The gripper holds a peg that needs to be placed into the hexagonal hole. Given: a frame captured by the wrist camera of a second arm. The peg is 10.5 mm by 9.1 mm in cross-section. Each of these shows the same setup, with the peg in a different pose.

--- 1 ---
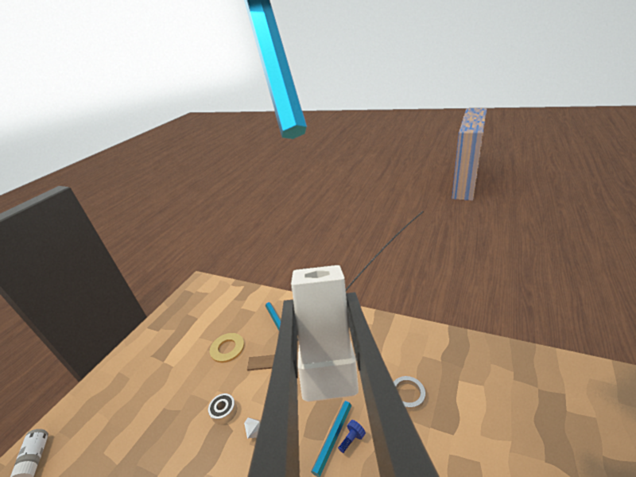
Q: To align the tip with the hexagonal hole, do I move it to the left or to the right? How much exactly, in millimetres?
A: 3 mm right
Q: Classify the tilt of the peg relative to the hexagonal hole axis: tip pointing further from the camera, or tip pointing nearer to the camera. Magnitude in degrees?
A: 20° nearer
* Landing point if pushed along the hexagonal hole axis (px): (310,277)

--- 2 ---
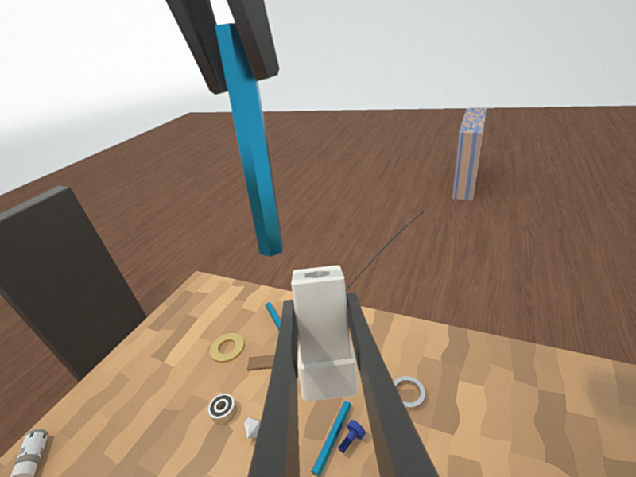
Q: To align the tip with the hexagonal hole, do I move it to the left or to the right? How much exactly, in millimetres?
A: 17 mm right
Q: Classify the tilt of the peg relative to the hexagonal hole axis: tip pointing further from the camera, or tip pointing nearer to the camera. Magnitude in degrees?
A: 19° further
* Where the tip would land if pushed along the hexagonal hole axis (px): (275,280)

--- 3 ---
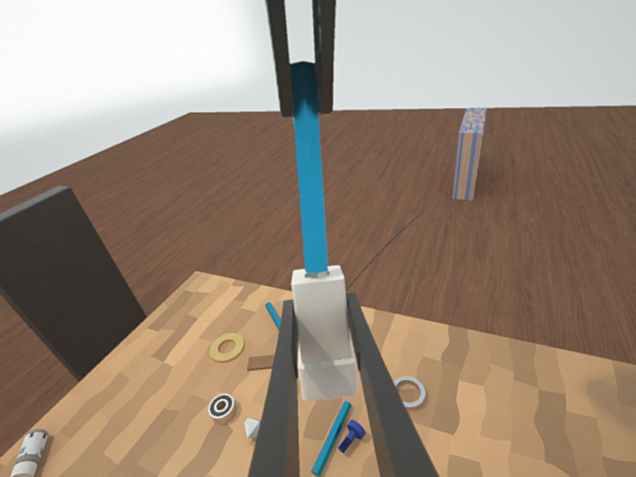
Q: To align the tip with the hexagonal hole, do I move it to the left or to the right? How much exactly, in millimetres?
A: 0 mm
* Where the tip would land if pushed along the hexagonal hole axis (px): (316,276)

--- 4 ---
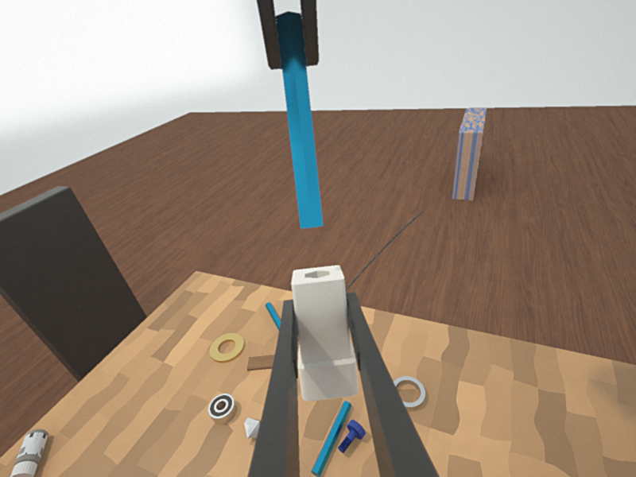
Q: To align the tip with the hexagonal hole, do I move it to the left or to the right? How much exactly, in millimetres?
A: 0 mm
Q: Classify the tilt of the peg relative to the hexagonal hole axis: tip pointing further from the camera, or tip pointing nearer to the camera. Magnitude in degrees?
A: 0°
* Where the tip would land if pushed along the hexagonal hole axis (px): (317,274)

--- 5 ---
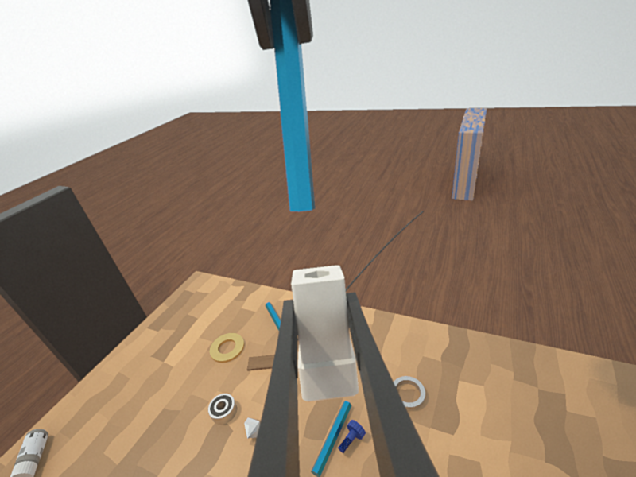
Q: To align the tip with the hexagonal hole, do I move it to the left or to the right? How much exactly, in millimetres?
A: 3 mm right
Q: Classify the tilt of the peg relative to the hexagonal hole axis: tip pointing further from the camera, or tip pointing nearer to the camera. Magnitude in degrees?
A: 1° further
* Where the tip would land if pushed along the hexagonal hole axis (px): (310,275)

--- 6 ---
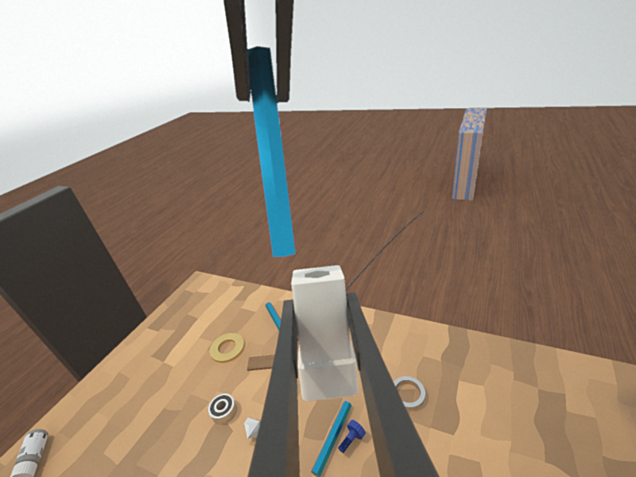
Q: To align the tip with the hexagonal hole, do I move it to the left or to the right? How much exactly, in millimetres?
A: 12 mm right
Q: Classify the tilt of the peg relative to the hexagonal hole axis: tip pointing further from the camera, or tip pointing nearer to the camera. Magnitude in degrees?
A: 0°
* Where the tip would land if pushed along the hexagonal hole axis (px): (287,277)

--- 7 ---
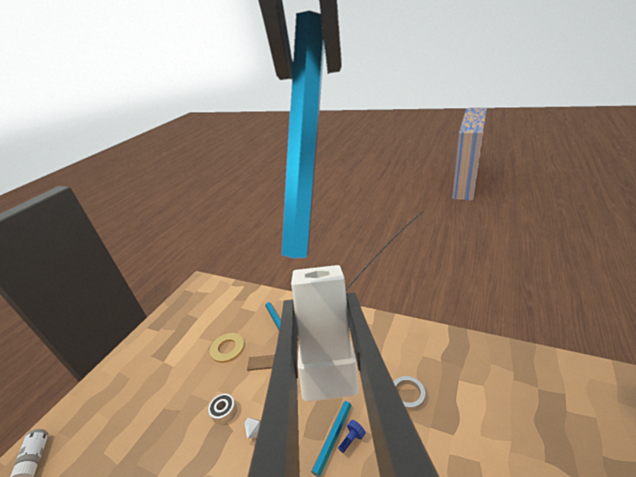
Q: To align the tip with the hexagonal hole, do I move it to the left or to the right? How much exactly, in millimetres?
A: 8 mm right
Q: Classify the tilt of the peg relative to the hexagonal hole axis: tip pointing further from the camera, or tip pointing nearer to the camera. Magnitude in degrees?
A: 4° further
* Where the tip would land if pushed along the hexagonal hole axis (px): (299,287)

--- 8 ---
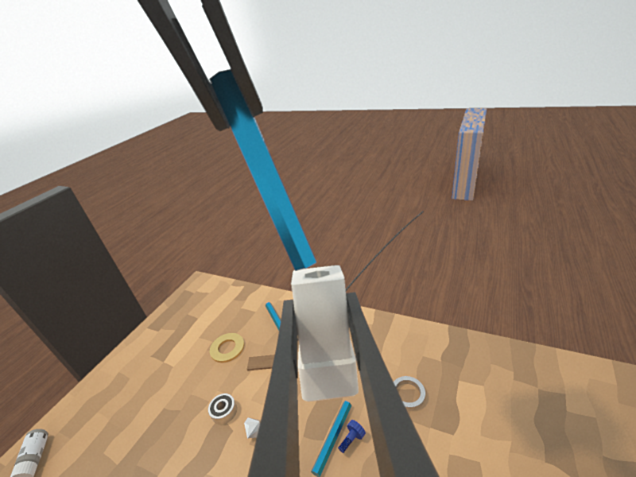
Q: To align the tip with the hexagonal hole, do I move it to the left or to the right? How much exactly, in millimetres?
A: 4 mm right
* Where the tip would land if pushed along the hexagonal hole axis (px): (307,277)
